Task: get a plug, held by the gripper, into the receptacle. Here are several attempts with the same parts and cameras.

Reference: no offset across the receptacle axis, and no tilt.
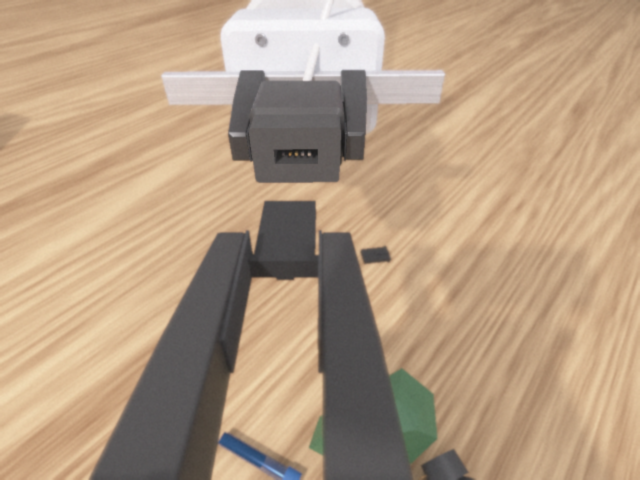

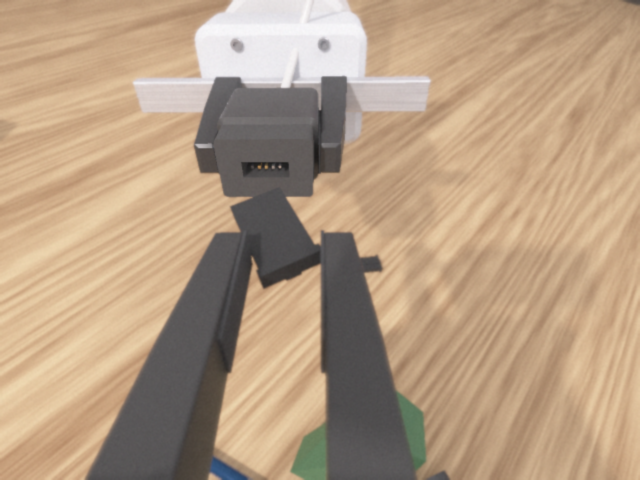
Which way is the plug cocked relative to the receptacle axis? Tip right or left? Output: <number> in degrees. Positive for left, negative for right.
28
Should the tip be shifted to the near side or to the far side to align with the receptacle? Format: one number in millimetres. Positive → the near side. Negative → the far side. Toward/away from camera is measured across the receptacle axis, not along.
-1.7
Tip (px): (256, 201)
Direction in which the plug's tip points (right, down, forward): [-0.44, -0.70, 0.57]

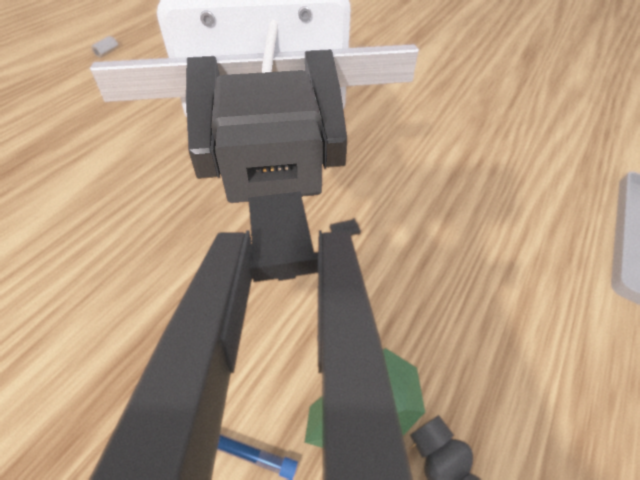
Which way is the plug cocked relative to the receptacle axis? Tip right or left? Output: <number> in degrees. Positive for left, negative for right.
2
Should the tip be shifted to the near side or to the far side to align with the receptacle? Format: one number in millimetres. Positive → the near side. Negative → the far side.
0.0
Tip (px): (275, 200)
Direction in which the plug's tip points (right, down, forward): [-0.18, -0.73, 0.66]

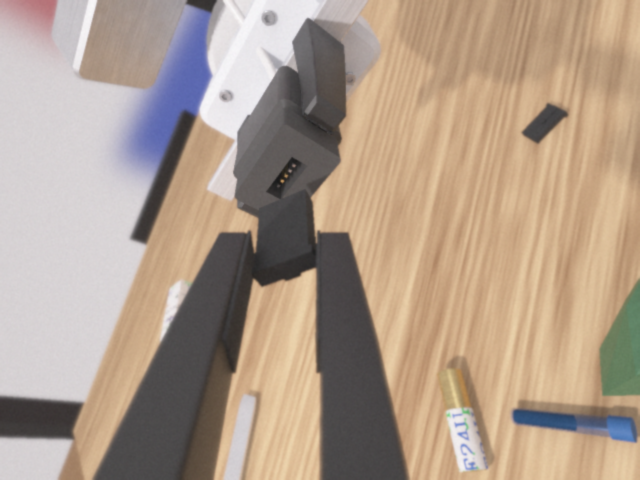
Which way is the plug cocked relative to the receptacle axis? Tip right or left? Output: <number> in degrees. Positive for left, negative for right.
0
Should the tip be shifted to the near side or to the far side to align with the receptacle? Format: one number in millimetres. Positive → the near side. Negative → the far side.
-0.1
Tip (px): (286, 204)
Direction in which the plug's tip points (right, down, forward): [-0.06, -0.69, 0.73]

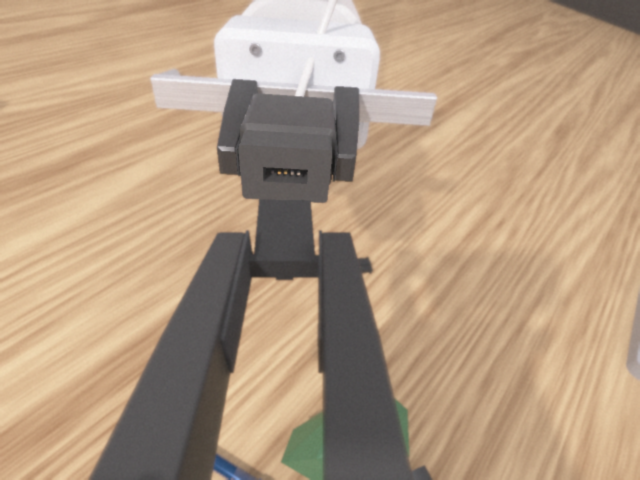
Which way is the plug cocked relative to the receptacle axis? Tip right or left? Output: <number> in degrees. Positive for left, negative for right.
4
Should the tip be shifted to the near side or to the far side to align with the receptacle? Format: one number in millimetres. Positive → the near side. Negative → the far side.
-4.1
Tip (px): (285, 206)
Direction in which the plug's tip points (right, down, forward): [-0.07, -0.66, 0.75]

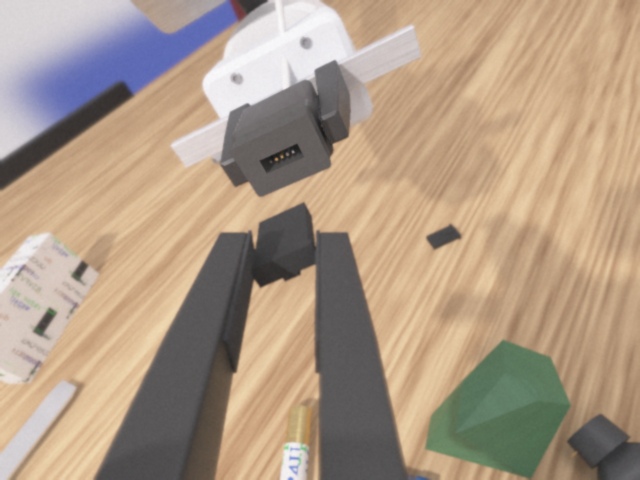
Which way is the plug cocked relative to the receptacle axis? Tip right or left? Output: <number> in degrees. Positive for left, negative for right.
2
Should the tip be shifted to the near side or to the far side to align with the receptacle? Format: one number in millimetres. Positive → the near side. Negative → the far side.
3.0
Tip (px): (285, 218)
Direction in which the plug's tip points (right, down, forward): [-0.07, -0.49, 0.87]

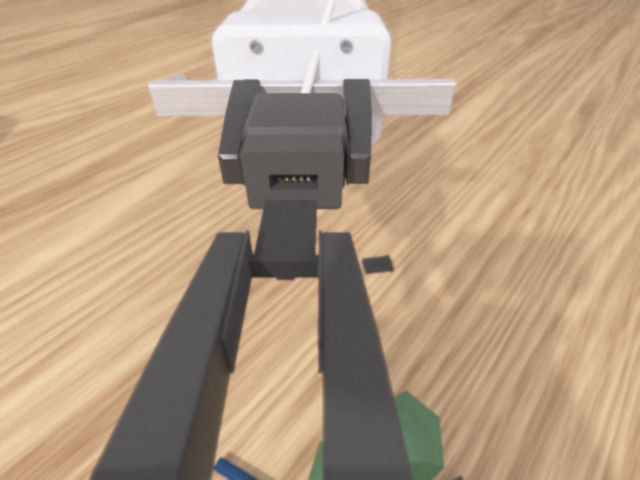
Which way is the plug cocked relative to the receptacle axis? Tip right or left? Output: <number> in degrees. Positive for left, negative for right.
-1
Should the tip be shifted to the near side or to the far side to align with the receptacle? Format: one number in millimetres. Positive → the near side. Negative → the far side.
0.0
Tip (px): (291, 206)
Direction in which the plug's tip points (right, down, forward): [0.01, -0.66, 0.75]

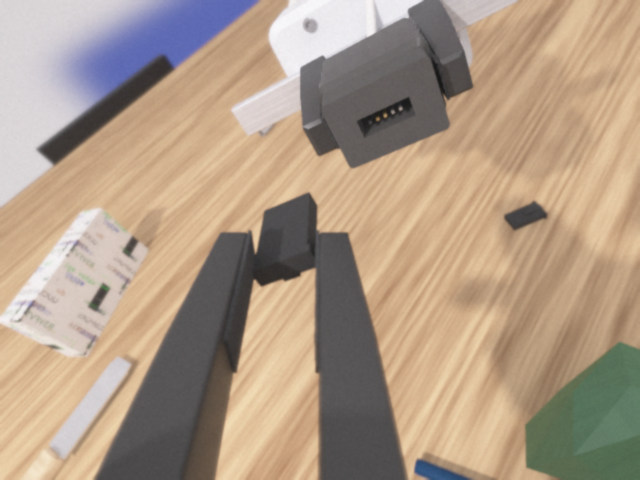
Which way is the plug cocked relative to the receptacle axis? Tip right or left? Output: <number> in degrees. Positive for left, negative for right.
3
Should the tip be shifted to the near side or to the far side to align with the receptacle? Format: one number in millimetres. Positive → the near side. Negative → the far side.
18.8
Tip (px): (290, 207)
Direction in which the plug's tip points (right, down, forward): [0.00, -0.65, 0.76]
